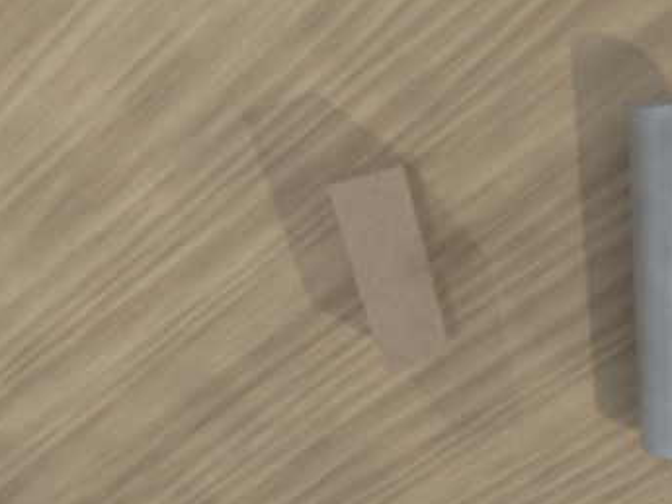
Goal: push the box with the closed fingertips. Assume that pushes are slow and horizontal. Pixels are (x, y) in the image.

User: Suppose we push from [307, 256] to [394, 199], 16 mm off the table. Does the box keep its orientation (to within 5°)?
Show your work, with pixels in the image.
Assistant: In the image, it goes mostly right.
The center of mass is at [392, 265].
The push's line passes above the center of mass.
Pushing right, above the center of mass, turns it clockwise.
Answer: No.
